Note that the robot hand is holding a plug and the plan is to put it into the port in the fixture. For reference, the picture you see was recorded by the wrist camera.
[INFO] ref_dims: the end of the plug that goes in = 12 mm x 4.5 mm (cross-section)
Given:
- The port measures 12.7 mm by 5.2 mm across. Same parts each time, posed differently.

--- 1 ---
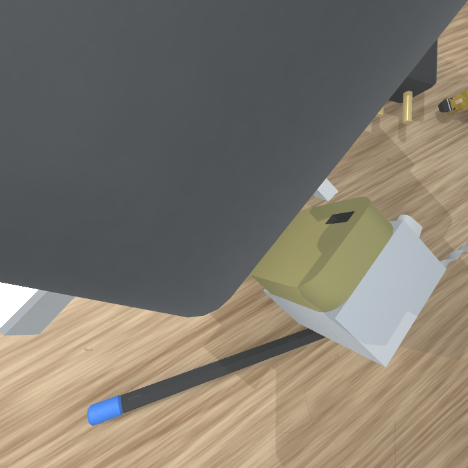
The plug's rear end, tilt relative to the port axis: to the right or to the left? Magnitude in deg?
0°
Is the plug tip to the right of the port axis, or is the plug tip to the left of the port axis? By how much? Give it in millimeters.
2 mm right
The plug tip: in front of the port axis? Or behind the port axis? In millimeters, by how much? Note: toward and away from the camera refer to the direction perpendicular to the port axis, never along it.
4 mm in front

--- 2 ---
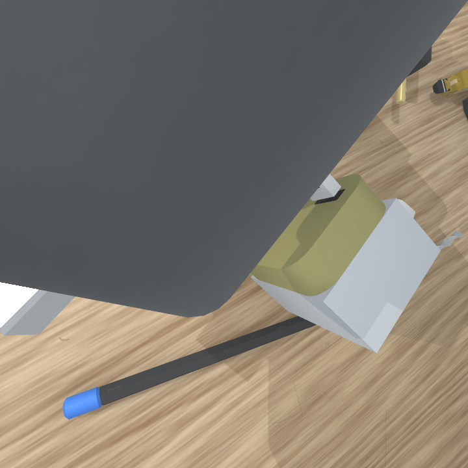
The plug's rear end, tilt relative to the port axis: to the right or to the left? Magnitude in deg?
0°
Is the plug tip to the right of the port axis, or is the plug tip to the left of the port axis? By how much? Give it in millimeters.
0 mm
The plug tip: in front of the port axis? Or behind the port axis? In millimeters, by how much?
0 mm

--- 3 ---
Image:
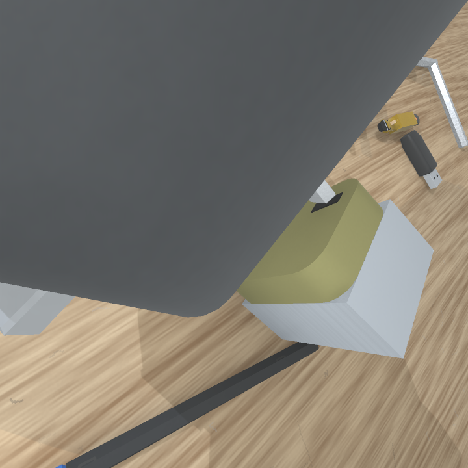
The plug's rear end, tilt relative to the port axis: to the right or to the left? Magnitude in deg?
4° right
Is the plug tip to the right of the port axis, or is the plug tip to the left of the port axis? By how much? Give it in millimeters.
0 mm
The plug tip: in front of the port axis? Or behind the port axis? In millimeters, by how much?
0 mm

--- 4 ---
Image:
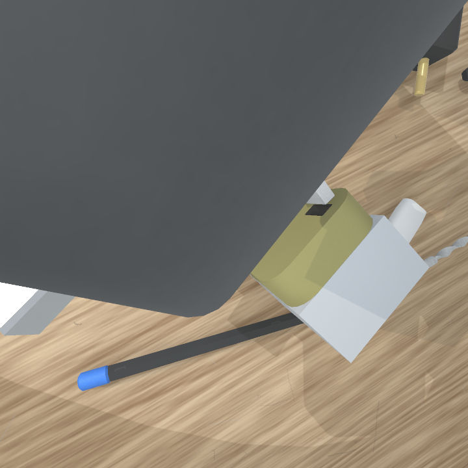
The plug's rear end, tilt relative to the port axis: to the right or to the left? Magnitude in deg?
6° right
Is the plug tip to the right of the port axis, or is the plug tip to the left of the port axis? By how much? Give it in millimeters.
3 mm right
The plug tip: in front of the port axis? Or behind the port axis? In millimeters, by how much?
1 mm behind

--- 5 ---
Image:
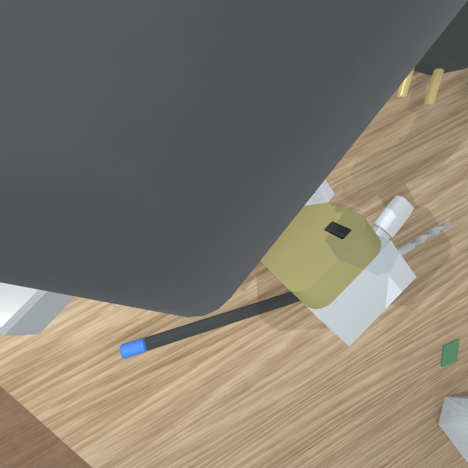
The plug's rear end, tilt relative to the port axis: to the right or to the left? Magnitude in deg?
4° right
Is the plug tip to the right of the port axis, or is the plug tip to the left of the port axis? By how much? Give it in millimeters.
1 mm right
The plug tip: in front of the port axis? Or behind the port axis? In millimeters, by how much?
9 mm in front

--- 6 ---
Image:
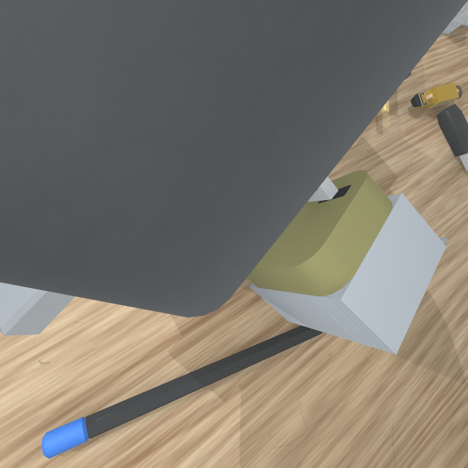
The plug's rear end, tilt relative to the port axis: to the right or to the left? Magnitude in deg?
3° right
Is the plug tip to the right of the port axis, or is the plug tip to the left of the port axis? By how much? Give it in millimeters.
3 mm left
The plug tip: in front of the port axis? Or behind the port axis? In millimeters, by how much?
3 mm behind

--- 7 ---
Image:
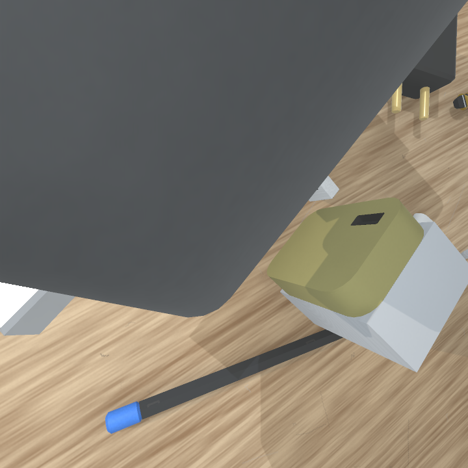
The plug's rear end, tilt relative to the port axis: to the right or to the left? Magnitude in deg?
2° right
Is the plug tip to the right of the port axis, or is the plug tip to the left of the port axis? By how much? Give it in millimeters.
5 mm left
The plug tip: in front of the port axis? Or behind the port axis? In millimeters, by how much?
0 mm

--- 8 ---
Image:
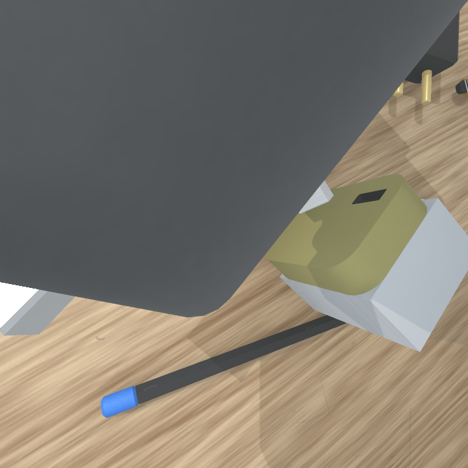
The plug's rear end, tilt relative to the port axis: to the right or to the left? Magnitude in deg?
10° right
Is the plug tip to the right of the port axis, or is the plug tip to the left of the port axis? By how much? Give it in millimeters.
14 mm left
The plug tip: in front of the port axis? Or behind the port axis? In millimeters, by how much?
6 mm in front
